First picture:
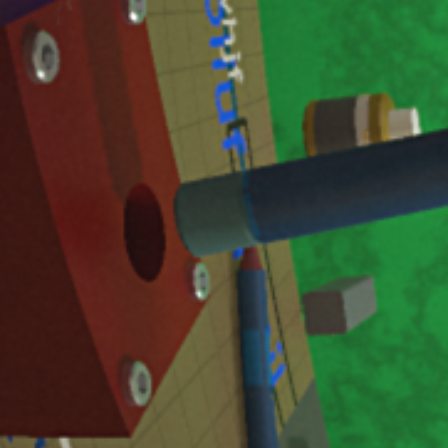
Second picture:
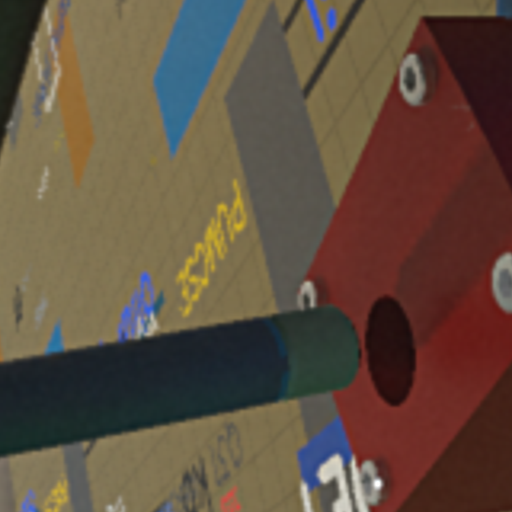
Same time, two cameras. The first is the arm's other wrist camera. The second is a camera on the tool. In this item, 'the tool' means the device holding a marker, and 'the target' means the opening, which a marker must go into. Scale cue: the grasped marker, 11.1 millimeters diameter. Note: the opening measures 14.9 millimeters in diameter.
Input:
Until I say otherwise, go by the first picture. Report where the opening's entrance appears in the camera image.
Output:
(145, 232)
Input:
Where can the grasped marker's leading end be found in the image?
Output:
(184, 221)
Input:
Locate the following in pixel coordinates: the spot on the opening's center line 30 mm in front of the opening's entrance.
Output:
(329, 217)
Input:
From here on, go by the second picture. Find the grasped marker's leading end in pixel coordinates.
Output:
(341, 345)
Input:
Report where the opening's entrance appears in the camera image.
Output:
(389, 350)
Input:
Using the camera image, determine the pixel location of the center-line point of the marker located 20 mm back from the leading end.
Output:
(206, 371)
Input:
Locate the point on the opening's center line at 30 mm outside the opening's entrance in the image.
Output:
(176, 372)
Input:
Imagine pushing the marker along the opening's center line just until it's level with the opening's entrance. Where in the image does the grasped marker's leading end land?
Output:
(392, 340)
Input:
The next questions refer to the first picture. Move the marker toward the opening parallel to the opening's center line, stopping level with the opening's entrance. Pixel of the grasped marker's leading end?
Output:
(141, 224)
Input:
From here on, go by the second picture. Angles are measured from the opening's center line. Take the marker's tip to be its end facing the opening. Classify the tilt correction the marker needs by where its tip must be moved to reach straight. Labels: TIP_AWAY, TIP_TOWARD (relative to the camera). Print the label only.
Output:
TIP_TOWARD
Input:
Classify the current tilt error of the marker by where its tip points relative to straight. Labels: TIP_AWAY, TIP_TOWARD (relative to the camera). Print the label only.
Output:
TIP_AWAY
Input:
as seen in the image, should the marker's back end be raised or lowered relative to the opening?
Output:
it should be raised.
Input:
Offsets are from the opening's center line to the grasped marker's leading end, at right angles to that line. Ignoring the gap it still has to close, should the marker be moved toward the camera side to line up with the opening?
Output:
No
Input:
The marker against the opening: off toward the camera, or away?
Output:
toward the camera
